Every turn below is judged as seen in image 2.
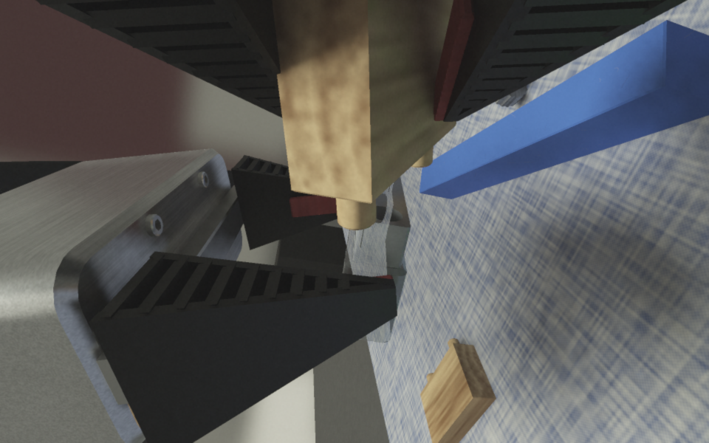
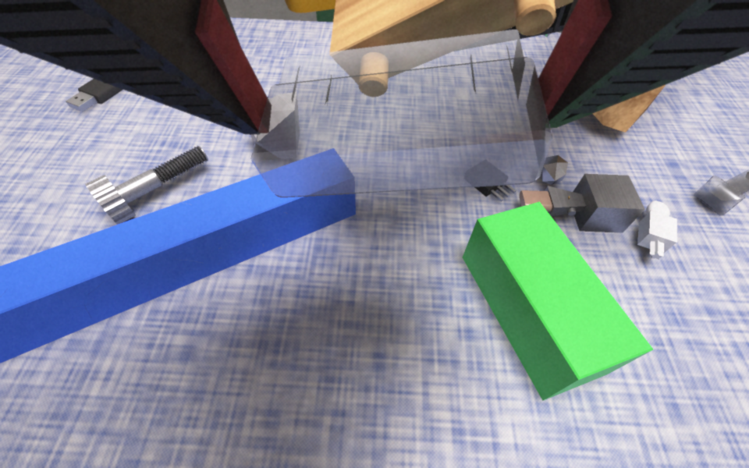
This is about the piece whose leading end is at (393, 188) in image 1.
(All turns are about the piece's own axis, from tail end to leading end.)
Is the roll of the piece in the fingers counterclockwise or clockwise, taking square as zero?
Counterclockwise

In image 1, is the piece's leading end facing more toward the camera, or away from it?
Away

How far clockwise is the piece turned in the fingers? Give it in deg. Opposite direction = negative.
-23
